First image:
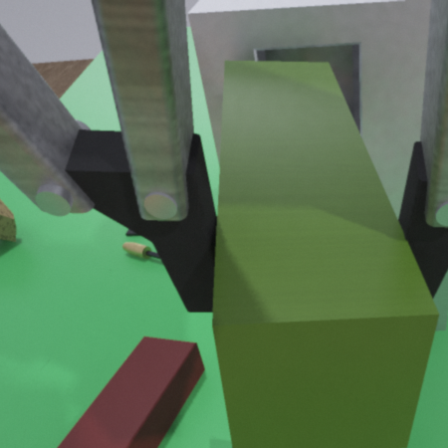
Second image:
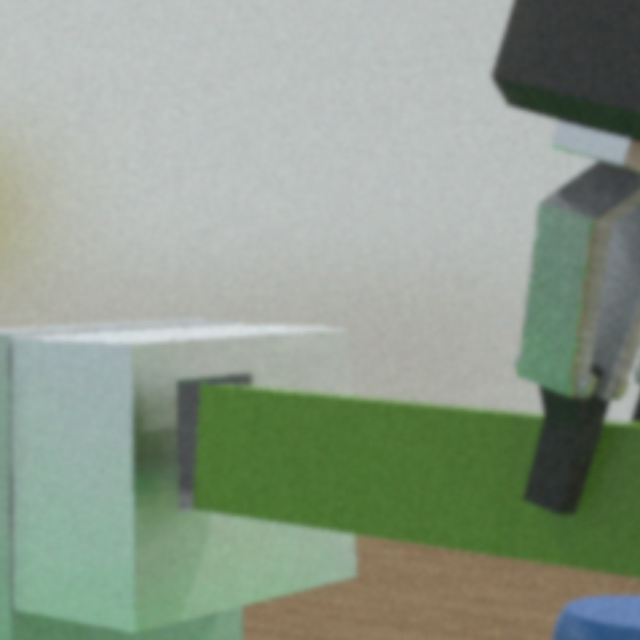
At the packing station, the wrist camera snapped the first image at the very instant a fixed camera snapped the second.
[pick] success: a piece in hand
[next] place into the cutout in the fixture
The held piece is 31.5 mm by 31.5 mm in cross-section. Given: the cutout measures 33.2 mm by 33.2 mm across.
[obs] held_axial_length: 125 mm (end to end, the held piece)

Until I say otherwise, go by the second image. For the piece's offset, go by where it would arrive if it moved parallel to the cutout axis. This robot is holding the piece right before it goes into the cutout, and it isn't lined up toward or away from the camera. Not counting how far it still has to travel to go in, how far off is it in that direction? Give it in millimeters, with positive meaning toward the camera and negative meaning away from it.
+10.8 mm
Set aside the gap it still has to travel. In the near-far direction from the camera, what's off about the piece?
It's too near the camera.
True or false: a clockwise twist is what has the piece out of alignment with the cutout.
True
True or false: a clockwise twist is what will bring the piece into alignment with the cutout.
False
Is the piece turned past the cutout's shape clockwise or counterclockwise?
clockwise
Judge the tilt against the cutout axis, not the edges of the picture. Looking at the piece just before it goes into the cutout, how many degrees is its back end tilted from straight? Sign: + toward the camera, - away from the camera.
-5°
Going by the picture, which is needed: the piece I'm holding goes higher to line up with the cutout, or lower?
higher
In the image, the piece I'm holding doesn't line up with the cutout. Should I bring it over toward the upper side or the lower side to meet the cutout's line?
upper
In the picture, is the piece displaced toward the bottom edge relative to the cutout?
Yes
